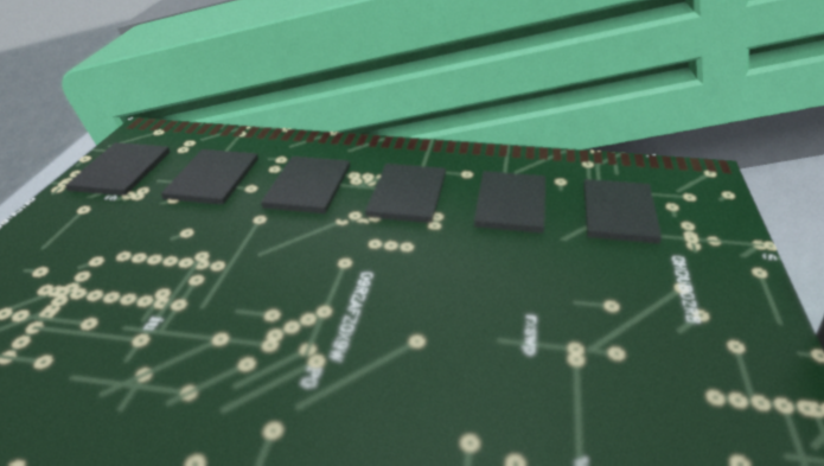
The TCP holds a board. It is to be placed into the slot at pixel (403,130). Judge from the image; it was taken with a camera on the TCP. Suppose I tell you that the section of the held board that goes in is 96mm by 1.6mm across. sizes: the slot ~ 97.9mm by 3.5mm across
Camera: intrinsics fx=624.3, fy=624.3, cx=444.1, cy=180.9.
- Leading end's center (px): (415, 141)
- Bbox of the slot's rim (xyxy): [152, 62, 693, 187]
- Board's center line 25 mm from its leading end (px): (377, 240)
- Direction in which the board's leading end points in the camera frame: [0.15, -0.54, 0.83]
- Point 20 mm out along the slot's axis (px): (387, 194)
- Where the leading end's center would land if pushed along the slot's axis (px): (420, 115)
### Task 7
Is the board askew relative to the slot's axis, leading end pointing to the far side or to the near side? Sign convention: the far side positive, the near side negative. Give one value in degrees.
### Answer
-2.1
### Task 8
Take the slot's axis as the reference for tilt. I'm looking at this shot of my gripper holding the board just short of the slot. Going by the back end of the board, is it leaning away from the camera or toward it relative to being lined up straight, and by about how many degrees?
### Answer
Away from the camera, 2.1°
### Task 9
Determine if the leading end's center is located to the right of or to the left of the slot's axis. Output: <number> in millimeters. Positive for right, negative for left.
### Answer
2.4
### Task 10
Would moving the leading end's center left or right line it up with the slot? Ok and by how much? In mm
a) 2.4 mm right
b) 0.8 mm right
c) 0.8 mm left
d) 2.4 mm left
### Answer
d
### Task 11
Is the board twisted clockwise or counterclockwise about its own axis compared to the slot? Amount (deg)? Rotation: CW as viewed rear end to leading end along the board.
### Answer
Clockwise, 14.2°
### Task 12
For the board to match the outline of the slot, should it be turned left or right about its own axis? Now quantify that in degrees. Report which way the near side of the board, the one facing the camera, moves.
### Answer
Left, 14.2°
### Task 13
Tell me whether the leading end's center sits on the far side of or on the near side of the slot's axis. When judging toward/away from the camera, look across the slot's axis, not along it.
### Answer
Near side
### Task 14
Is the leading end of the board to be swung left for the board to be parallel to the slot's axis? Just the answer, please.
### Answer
Yes
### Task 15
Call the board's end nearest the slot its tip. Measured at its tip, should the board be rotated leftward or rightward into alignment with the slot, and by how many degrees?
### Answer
Leftward, 4.6°
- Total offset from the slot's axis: 4.3 mm
